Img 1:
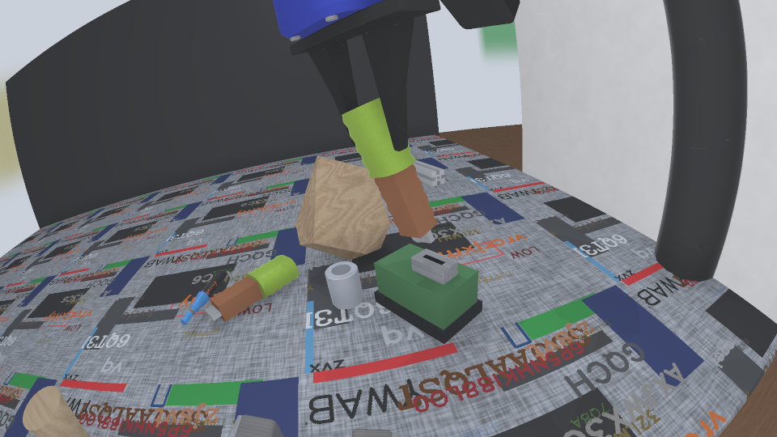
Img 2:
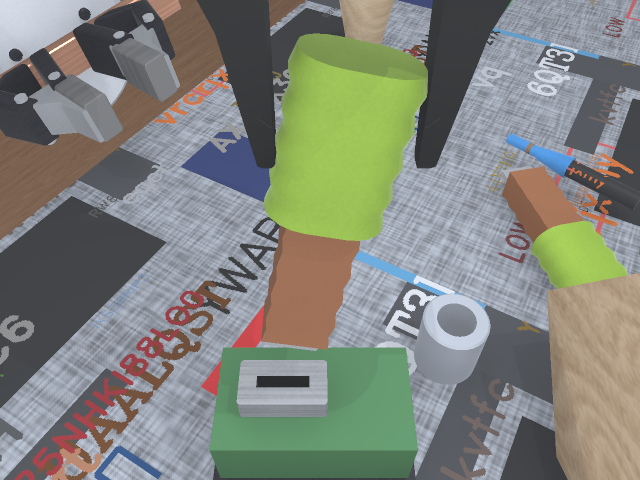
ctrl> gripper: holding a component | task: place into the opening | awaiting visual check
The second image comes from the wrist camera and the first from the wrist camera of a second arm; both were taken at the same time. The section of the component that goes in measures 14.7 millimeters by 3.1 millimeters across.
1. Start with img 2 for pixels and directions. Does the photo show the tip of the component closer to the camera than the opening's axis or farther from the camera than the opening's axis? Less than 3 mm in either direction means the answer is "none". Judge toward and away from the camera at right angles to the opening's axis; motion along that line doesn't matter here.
farther
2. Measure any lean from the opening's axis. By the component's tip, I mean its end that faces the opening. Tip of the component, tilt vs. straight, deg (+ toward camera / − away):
11°
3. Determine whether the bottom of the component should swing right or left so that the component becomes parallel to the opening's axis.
right
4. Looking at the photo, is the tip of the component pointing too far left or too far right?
It's pointing too far left.
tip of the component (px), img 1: [423, 240]
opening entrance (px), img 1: [433, 259]
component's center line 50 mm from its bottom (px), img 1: [387, 158]
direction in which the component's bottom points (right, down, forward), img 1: [0.40, 0.85, 0.35]
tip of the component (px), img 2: [290, 343]
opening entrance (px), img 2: [282, 381]
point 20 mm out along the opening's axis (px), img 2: [279, 345]
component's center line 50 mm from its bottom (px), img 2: [329, 188]
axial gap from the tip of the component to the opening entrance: 1.4 cm
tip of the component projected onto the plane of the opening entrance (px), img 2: [292, 367]
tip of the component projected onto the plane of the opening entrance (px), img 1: [425, 261]
